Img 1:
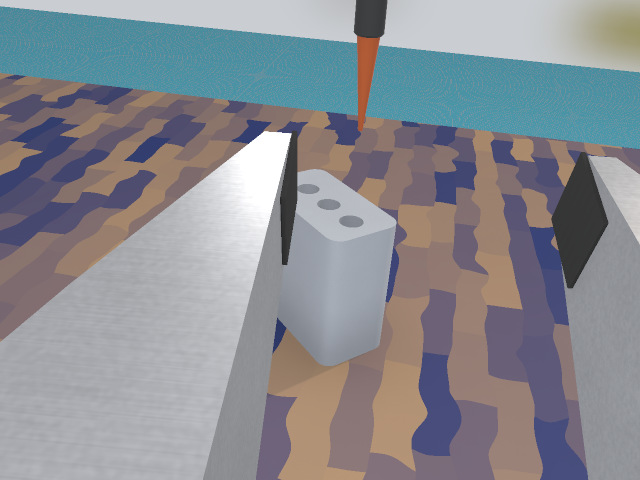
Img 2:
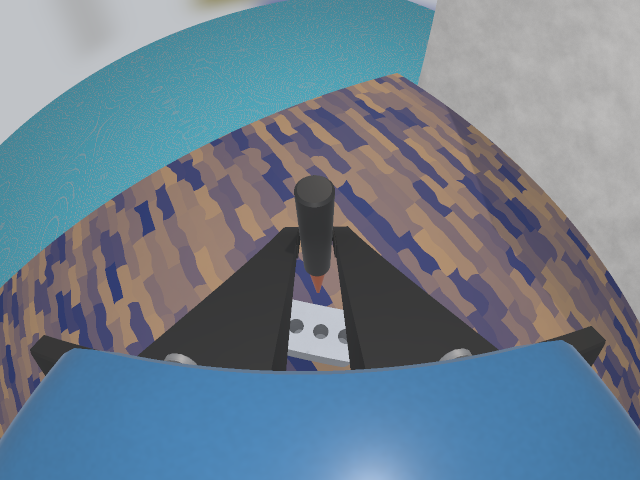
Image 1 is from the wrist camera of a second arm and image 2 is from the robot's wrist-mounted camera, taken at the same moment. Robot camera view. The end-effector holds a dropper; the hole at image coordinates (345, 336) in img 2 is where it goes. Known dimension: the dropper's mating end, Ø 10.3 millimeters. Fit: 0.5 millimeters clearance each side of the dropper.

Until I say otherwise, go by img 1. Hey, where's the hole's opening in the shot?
(351, 221)
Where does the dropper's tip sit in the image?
(360, 130)
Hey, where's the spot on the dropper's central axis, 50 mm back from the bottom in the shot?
(370, 19)
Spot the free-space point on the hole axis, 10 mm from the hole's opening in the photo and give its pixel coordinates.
(353, 201)
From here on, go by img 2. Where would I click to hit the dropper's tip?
(318, 291)
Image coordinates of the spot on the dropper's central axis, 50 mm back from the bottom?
(316, 259)
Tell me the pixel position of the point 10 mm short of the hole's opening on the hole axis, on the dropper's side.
(347, 334)
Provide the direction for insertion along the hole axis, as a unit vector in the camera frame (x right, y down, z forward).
[0.01, 0.49, 0.87]
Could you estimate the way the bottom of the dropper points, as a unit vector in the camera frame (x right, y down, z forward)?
[0.02, 0.48, 0.87]
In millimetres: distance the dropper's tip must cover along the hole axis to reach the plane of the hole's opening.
31.8 mm
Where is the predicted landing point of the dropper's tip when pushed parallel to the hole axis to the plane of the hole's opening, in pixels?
(318, 304)
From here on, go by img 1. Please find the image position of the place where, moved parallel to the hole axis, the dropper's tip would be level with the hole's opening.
(354, 190)
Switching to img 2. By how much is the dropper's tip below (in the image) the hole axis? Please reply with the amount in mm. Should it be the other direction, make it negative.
-24.4
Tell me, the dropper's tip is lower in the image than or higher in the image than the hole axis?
higher
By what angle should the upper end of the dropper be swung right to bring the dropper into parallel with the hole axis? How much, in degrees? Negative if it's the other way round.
0.5
